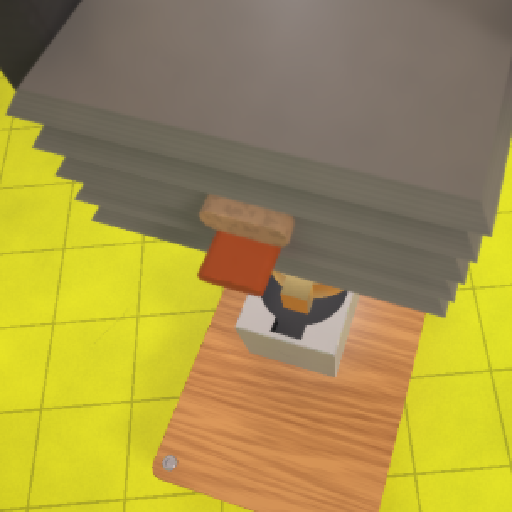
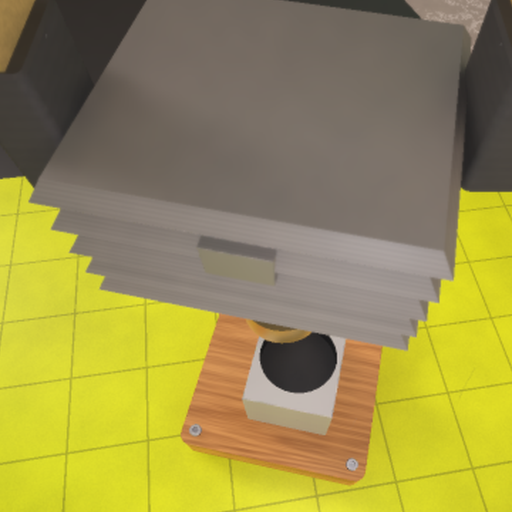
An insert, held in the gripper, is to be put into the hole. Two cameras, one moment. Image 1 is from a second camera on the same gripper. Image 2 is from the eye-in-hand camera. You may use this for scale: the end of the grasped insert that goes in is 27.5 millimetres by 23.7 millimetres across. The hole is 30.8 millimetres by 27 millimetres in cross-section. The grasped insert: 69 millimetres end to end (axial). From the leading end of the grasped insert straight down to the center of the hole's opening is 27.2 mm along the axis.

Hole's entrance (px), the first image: (303, 283)
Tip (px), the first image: (315, 256)
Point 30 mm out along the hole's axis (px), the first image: (296, 234)
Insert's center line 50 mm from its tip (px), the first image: (307, 112)
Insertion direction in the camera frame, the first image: [0.02, 0.40, 0.92]
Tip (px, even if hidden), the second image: (283, 307)
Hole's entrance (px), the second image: (298, 355)
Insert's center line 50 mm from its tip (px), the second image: (278, 186)
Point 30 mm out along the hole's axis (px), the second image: (301, 316)
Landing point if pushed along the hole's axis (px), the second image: (283, 344)
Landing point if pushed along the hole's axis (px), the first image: (319, 297)
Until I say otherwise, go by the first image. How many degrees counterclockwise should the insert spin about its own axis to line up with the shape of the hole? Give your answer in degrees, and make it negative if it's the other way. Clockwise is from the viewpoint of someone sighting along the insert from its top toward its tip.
0
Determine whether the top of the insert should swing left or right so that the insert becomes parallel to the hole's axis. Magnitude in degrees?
Left, 1°
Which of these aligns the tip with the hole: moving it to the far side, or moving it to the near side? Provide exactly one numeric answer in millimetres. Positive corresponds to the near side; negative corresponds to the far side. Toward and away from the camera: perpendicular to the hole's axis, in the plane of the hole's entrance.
-5.2
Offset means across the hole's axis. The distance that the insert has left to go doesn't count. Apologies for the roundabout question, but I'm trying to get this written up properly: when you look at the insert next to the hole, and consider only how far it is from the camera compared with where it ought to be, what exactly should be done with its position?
Move it farther from the camera
